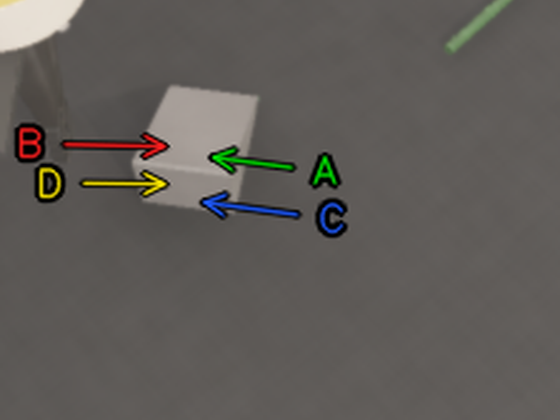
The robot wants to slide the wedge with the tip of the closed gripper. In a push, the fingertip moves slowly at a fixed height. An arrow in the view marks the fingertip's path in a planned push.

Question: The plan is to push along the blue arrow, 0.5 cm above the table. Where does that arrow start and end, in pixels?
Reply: From (297, 214) to (204, 202)

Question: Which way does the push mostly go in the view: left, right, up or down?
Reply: left

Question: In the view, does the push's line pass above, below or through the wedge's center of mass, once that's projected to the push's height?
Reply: Below it

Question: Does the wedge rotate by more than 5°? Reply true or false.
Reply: true
